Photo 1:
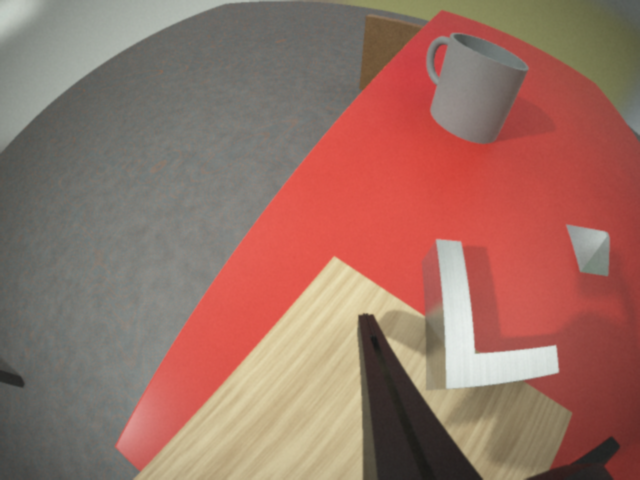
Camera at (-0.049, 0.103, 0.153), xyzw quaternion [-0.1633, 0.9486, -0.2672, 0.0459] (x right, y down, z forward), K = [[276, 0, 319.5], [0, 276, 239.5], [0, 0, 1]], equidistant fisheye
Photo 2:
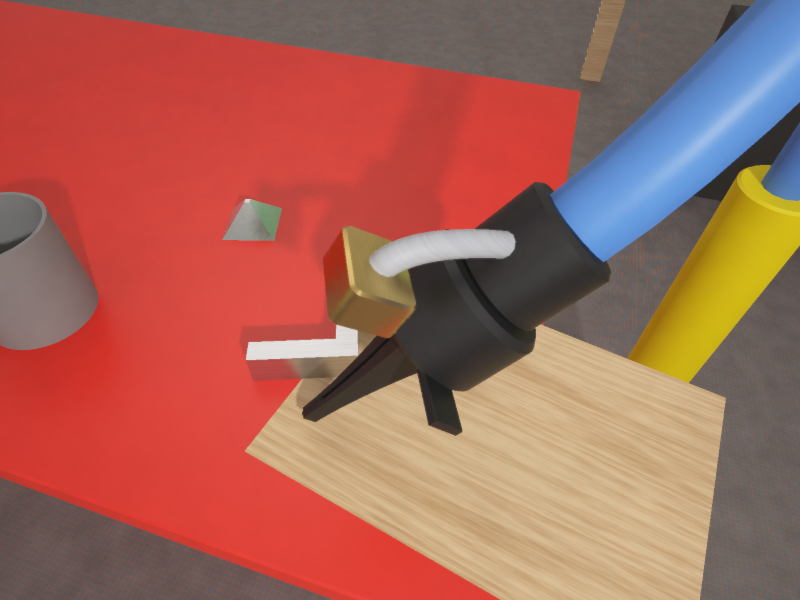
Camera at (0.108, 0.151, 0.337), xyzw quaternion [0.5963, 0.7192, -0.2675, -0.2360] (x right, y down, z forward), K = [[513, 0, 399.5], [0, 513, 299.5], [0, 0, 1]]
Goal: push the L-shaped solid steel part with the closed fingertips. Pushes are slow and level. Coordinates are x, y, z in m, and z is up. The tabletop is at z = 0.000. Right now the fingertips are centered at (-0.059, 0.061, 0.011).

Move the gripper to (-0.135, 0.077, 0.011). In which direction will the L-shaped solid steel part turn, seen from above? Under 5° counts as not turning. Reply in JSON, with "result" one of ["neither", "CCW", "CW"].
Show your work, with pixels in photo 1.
The push goes from (364, 322) to (483, 381).
In photo 1, it goes mostly right.
The center of mass is at (473, 339).
The push's line passes below the center of mass.
Pushing right, below the center of mass, turns it counterclockwise.
Answer: {"result": "CCW"}
